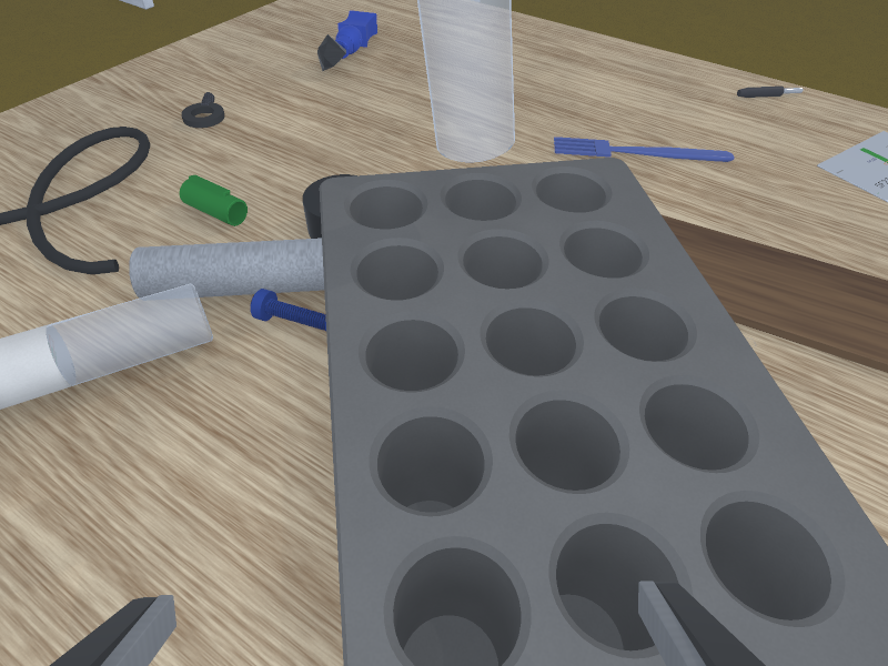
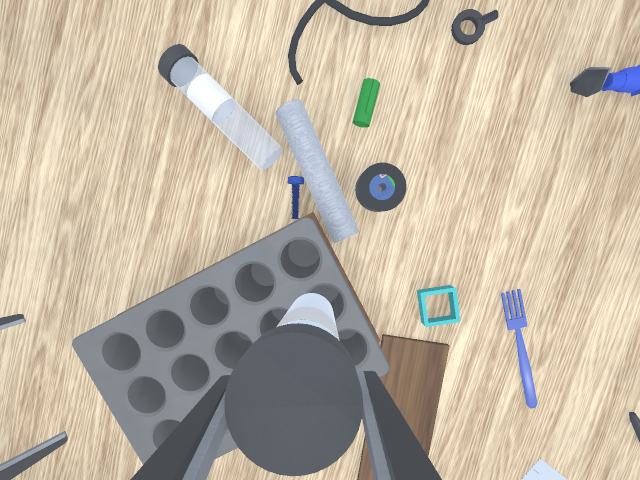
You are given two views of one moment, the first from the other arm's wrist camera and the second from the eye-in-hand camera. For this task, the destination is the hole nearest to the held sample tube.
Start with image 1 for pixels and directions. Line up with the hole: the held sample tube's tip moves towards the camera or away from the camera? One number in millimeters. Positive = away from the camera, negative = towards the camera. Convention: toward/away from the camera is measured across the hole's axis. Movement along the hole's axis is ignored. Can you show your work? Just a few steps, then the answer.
Image 1: leading end at (475, 144), hole at (480, 195)
Image 2: leading end at (311, 314), hole at (324, 305)
Let g be the gap along the axis, d the offset away from image 1's camera, and s the offset to the right in image 1
s ≈ -3.5 mm
In image 1 it looks 17.7 mm out along the axis: 0.82 g + 0.57 d = 17.7
In image 2 it looks -8.4 mm across the axis (right is positive): 0.98 d + 0.18 s = -8.4
Solving: g = 27.1 mm, d = -7.9 mm
Answer: 7.9
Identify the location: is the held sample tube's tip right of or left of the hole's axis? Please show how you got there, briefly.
Leading end at (475, 144), hole at (480, 195)
Gap along the axis ≈ 26.9 mm
Pushed straight in, it lands at (471, 206)
Its miss has a component of 8.8 px left
Scale that way ≈ 2.54 px/mm
Offset = 8.8 / 2.54 = 3.5 mm
Answer: Left
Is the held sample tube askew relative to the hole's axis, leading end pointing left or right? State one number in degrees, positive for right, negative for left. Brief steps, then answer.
Leading end at (475, 144)
30 mm back along its center line: (468, 57)
If it were straight, that would be at (482, 58)
The difference has a component of 13.3 px left
At about 3.14 px/mm, that's 13.3 / 3.14 = 4.2 mm
Its tail end leans asin(4.2 / 30) = 8° that way, so its leading end points right
Answer: 8
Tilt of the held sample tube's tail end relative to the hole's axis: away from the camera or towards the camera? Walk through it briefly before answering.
If it were straight, the held sample tube would be seen about 60° from end-on
It's seen about 62° from end-on
Its tail end leans 62 - 60 = 2° away from the camera, so its leading end points towards the camera
Answer: Away
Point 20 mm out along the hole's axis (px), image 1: (484, 150)
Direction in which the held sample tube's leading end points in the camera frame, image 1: [0.11, 0.69, 0.71]
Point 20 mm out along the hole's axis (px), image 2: (324, 313)
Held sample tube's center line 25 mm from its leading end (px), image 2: (310, 322)
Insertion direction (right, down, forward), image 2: [0.01, -0.08, 1.00]
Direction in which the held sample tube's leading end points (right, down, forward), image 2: [0.01, 0.07, 1.00]
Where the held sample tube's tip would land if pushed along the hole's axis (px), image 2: (312, 303)
